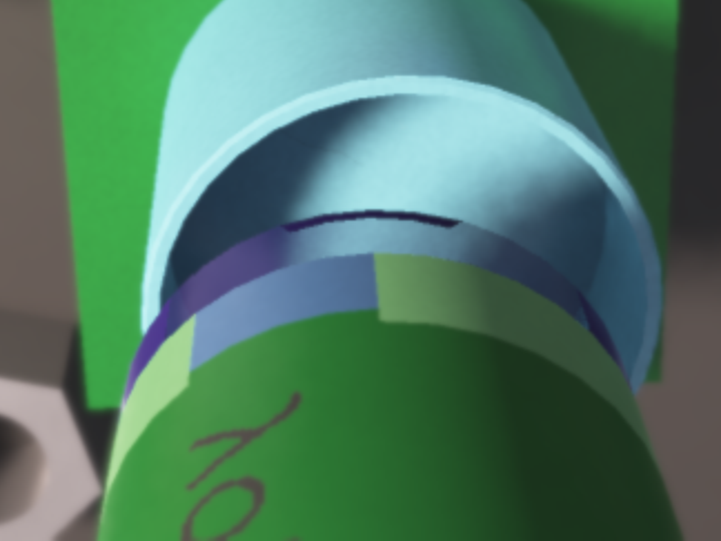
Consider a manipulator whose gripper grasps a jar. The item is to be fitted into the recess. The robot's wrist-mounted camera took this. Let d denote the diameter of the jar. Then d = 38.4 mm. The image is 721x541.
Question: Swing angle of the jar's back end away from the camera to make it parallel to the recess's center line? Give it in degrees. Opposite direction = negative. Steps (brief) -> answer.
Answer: If it were straight, the jar would be seen about 38° from end-on
It's seen about 39° from end-on
Its back end leans 39 - 38 = 1° farther from the camera, so its leading end points closer to the camera
Answer: -1
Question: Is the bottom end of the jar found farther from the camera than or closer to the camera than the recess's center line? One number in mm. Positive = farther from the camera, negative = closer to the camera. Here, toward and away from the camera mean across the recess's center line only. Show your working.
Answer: Leading end at (374, 413), recess at (403, 317)
Gap along the axis ≈ 11.1 mm
Pushed straight in, it lands at (362, 328)
Its miss has a component of 4.4 px farther from the camera
Scale that way ≈ 10.31 px/mm
Offset = 4.4 / 10.31 = 0.4 mm
Answer: +0.4
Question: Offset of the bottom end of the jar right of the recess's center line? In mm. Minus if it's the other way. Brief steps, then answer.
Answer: Leading end at (374, 413), recess at (403, 317)
Gap along the axis ≈ 11.1 mm
Pushed straight in, it lands at (362, 328)
Its miss has a component of 42.0 px left
Scale that way ≈ 11.86 px/mm
Offset = 42.0 / 11.86 = 3.5 mm
Answer: -3.5
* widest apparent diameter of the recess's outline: 489 px
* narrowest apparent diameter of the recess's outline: 423 px
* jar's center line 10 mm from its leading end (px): (381, 511)
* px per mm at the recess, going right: 11.9
